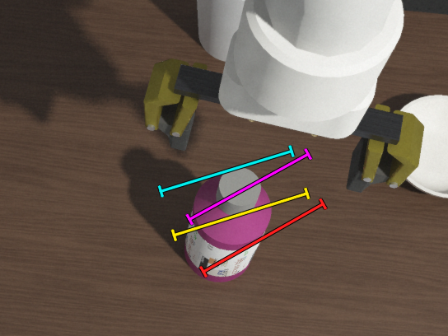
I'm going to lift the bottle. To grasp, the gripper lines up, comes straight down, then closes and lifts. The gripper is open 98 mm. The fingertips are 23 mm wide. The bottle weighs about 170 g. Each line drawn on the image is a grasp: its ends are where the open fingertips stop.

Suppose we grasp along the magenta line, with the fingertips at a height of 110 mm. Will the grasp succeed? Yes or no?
Yes
